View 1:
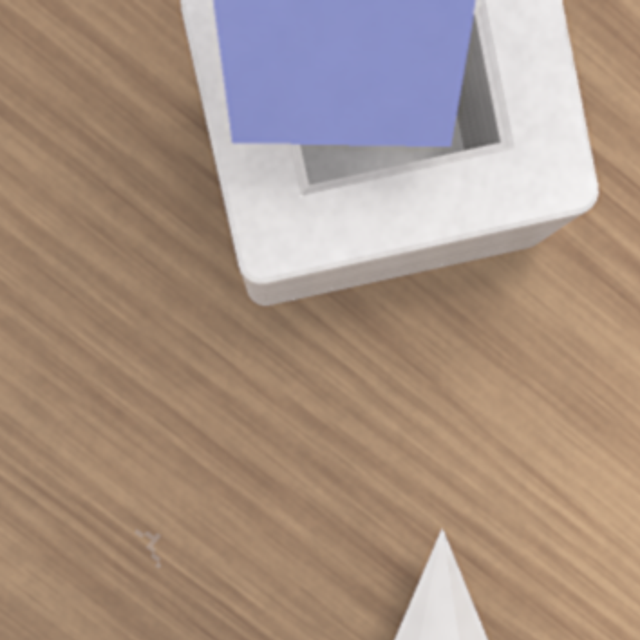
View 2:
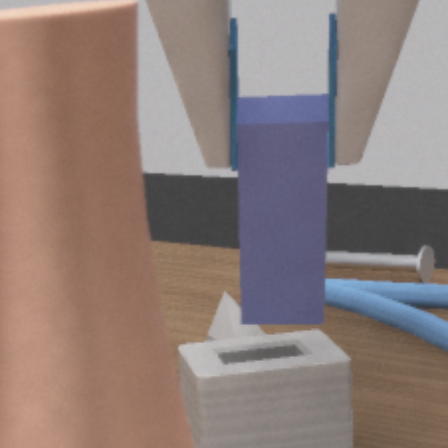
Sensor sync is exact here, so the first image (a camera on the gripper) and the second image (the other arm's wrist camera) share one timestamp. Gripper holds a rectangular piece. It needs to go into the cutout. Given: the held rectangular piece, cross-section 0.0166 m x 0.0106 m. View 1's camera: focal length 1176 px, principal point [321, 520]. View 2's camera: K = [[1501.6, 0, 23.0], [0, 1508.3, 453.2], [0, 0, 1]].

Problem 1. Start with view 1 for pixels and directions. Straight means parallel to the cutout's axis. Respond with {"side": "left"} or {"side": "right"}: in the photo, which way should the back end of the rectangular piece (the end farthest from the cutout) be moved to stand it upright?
{"side": "right"}
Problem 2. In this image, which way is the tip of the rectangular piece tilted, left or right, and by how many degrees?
Right, 2 degrees
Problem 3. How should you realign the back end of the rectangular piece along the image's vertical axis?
Tilt it down
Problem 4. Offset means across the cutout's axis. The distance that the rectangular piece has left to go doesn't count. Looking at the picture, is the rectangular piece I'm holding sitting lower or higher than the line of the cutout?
lower
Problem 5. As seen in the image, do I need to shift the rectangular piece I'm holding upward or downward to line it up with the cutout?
upward
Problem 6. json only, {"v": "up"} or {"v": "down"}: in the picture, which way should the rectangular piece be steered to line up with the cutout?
{"v": "up"}
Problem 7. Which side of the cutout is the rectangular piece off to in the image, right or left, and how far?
Left, 4.6 mm
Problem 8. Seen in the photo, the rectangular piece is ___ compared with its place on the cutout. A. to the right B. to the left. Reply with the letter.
B
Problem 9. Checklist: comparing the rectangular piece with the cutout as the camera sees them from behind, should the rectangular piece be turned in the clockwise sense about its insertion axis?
No
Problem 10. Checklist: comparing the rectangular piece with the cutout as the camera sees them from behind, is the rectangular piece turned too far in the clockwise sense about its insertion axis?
Yes
